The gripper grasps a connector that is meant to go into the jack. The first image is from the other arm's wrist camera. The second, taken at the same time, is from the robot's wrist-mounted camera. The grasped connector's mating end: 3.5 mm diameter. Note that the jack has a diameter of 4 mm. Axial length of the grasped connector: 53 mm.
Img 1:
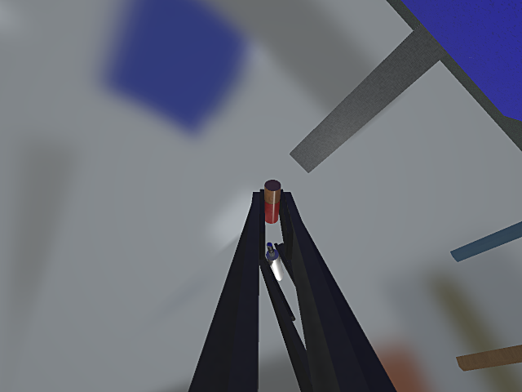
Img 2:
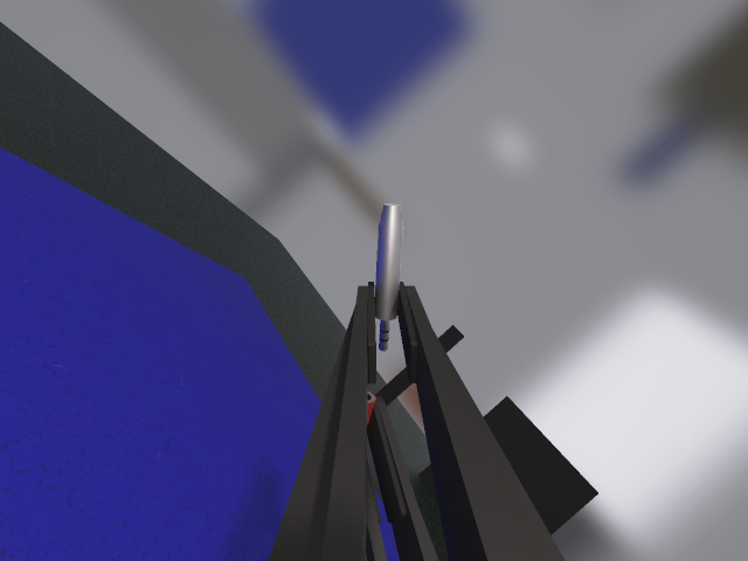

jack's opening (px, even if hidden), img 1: (271, 218)
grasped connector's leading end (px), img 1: (269, 244)
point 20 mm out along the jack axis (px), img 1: (270, 239)
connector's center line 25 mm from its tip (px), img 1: (274, 261)
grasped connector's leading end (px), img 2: (383, 349)
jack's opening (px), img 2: (366, 396)
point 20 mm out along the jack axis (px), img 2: (378, 354)
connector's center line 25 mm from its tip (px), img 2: (387, 286)
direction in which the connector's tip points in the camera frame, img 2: [-0.04, 0.94, 0.35]
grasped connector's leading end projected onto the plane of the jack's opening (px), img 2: (368, 398)
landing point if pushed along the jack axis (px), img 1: (270, 219)
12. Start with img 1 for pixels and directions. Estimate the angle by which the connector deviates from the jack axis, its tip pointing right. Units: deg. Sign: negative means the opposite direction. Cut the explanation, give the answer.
-9.8
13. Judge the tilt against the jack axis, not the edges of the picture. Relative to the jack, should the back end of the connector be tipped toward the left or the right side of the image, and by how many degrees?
Toward the left side, 9.8 degrees
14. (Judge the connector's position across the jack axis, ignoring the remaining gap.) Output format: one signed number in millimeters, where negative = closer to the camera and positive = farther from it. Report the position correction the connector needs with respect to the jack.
1.3
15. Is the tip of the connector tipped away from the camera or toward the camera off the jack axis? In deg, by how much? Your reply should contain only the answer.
toward, 5.5 deg
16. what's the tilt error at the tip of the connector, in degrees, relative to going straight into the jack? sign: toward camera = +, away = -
+5.5°
